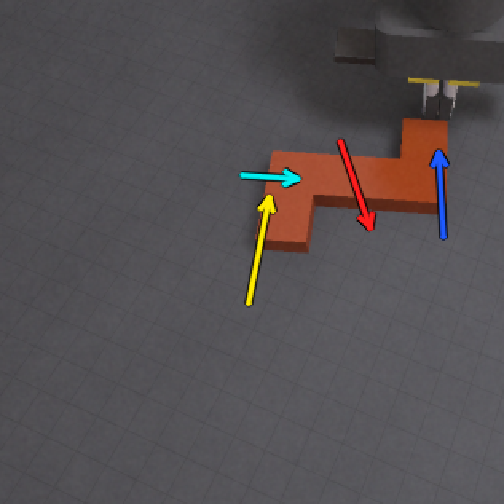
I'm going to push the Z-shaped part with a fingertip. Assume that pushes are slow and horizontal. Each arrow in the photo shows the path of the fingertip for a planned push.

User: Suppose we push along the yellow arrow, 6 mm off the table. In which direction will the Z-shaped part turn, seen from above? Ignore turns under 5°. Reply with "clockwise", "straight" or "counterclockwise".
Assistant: clockwise

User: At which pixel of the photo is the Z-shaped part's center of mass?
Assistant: (357, 182)

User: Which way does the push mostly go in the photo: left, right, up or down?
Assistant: up

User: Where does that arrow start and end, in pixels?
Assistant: From (248, 303) to (269, 197)
